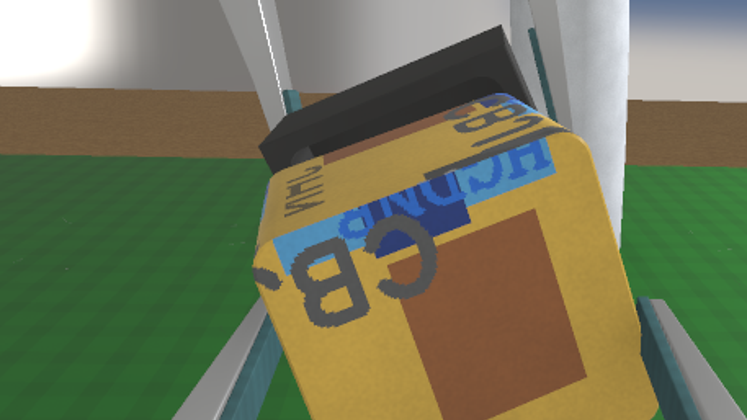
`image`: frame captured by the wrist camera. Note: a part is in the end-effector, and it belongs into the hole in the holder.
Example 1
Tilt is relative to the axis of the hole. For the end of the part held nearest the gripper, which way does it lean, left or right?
right
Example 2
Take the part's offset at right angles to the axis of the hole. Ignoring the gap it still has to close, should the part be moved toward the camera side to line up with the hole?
No
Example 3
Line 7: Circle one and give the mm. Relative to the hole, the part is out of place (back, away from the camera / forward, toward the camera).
Forward, toward the camera, 2.9 mm
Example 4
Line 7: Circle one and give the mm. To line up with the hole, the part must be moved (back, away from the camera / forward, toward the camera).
Back, away from the camera, 2.9 mm
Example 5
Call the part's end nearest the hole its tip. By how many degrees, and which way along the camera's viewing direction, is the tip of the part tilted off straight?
8° away from the camera
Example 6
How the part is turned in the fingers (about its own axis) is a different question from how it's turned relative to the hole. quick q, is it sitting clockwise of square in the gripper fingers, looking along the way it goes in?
no
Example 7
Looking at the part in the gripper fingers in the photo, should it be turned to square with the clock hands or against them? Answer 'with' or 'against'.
with
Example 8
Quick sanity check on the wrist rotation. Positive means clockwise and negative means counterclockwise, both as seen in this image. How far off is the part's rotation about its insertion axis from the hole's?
6°
